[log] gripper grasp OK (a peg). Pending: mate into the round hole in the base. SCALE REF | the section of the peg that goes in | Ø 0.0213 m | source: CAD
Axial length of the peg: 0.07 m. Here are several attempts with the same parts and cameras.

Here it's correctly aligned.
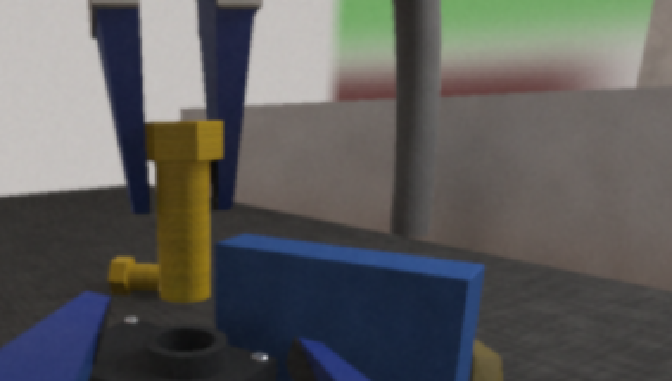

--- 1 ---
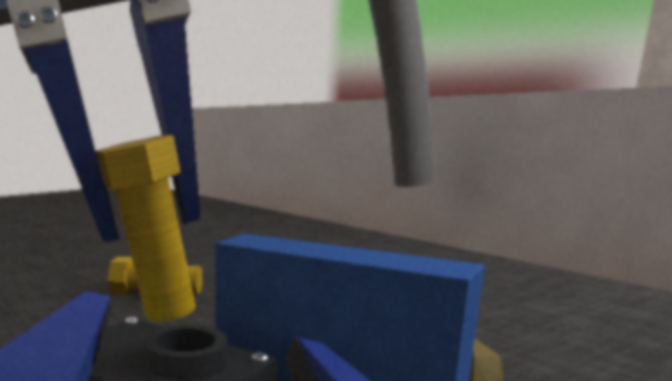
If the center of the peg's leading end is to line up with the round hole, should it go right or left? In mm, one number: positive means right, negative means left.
6

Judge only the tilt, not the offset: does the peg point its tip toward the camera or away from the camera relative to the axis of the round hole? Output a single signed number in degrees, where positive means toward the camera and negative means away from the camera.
-2

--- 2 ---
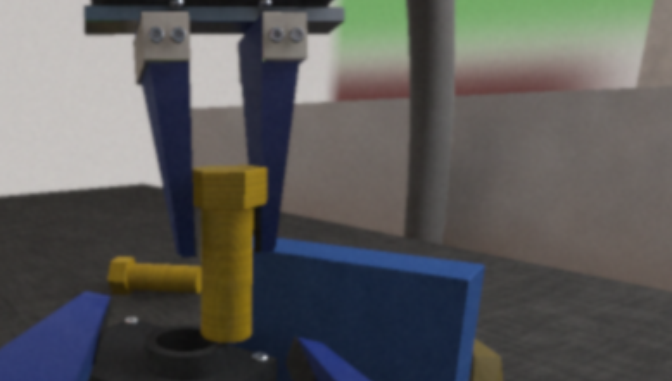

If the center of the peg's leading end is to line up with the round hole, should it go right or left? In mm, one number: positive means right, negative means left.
-17

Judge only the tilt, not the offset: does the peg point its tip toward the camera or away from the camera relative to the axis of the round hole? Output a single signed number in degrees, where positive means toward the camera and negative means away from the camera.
0

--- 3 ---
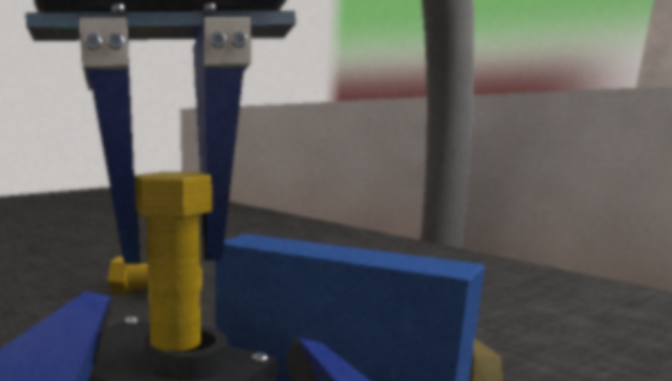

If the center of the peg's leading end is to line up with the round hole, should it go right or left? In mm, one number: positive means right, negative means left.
4

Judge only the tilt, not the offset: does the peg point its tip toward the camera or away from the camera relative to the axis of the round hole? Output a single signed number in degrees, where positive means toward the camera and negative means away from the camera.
0

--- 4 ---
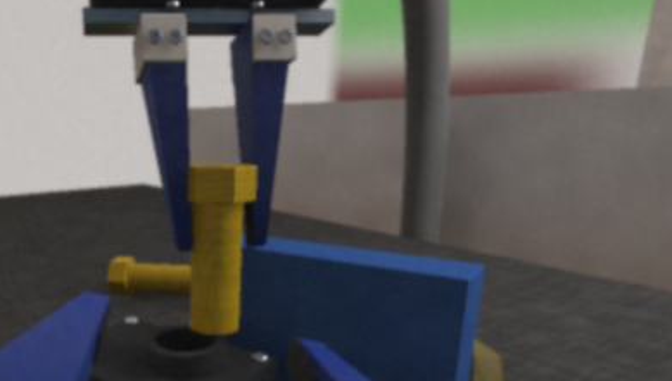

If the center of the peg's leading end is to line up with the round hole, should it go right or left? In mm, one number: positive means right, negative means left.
-13

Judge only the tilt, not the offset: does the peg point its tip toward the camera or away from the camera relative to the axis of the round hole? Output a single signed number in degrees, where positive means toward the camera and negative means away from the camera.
2

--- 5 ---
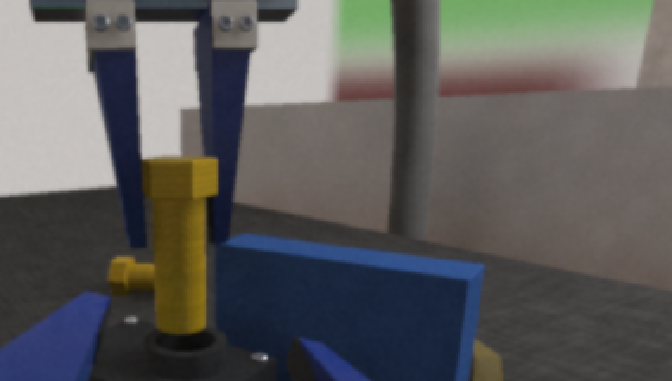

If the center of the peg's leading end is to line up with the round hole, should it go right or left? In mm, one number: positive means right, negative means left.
2

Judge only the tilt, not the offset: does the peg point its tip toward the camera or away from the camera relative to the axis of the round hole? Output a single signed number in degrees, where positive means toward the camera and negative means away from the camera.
0

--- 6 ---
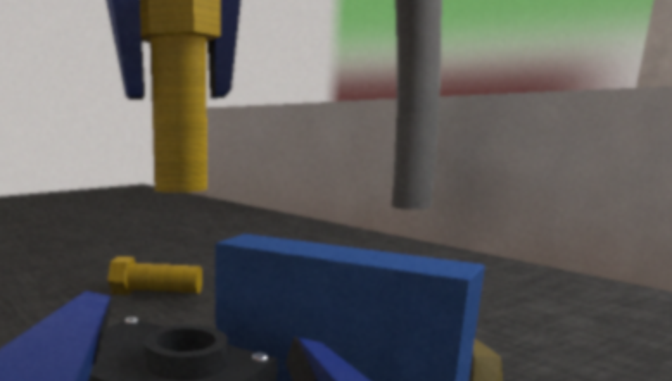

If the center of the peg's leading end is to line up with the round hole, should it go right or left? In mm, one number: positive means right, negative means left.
1

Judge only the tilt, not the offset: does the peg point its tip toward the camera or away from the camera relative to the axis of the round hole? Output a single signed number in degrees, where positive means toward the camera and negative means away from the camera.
1

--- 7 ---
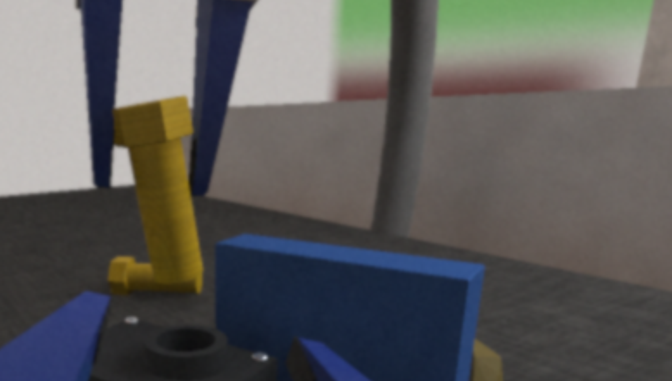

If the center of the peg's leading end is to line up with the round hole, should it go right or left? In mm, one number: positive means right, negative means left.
3

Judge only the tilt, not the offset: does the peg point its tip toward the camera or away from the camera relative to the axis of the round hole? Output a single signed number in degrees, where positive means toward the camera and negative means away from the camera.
-3
